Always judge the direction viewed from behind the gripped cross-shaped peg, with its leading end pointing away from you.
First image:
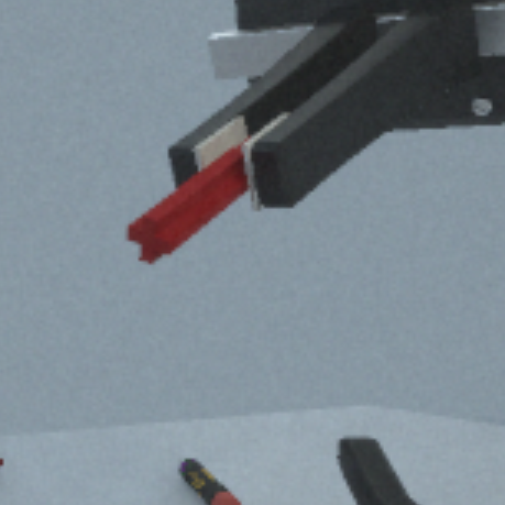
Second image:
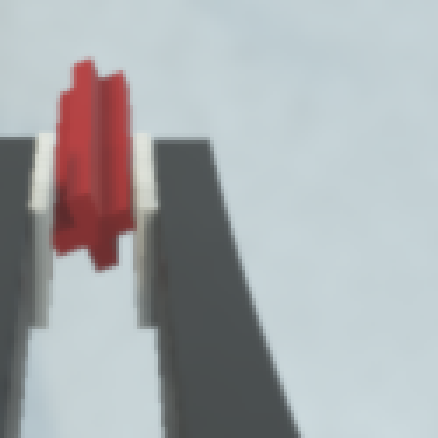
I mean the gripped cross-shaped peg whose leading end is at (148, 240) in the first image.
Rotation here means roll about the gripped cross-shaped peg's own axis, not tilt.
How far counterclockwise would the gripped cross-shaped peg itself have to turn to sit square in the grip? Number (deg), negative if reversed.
-21
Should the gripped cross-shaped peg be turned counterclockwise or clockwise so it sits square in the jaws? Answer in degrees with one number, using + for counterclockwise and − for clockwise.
-21
